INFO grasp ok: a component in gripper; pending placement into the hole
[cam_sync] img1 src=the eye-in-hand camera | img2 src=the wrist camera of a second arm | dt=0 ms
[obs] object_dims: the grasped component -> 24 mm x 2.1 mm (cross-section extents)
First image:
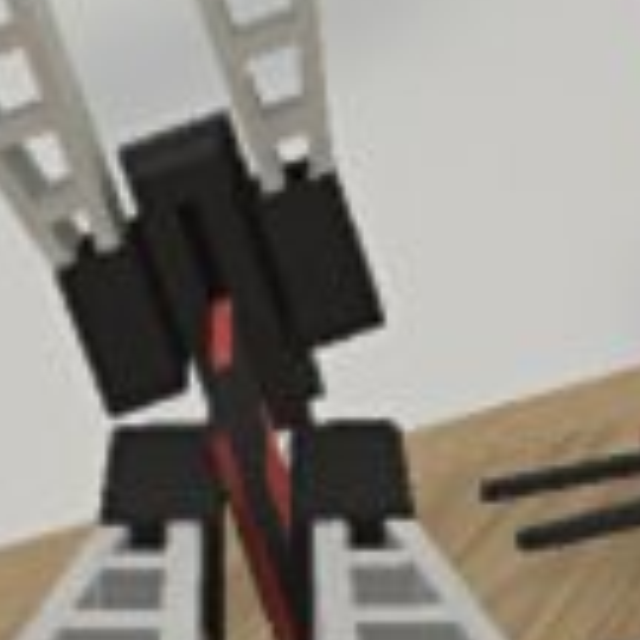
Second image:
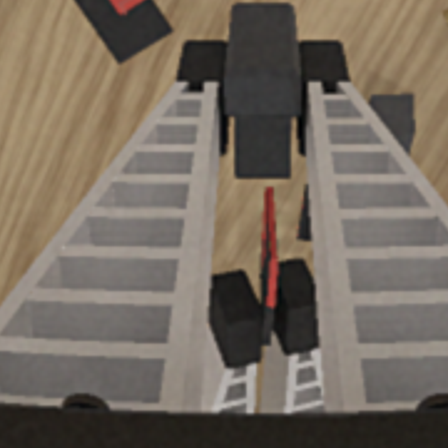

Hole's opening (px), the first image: [221, 304]
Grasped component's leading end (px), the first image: [256, 409]
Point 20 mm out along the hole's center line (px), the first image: [218, 347]
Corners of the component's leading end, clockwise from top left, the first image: [210, 304], [230, 298], [300, 510], [280, 516]
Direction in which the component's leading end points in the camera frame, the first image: [0.00, -0.43, 0.90]
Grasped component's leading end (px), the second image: [271, 220]
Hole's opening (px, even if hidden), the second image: [262, 137]
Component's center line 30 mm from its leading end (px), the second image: [265, 305]
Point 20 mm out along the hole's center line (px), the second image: [262, 215]
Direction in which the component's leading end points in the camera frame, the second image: [0.05, -0.83, -0.55]
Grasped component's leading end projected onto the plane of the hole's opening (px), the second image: [271, 123]
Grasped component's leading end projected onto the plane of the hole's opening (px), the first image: [255, 348]
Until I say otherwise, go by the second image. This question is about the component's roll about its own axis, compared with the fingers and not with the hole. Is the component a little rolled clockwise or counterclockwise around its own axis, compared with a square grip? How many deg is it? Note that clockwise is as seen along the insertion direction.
Counterclockwise, 16 degrees
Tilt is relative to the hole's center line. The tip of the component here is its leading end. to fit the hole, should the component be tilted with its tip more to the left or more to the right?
left
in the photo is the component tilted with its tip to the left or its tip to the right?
right
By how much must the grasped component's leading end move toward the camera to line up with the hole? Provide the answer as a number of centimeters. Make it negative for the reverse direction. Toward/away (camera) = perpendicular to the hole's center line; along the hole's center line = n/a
0.61
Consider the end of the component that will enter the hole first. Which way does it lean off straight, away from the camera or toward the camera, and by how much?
Toward the camera, 8°
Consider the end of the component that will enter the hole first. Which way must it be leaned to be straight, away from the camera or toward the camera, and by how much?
Away from the camera, 8°
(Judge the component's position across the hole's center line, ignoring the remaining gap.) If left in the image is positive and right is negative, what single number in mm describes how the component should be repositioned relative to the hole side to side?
+1.9 mm
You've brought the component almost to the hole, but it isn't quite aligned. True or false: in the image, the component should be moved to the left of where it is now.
True
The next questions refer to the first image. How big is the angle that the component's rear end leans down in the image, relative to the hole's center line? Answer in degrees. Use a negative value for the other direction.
8
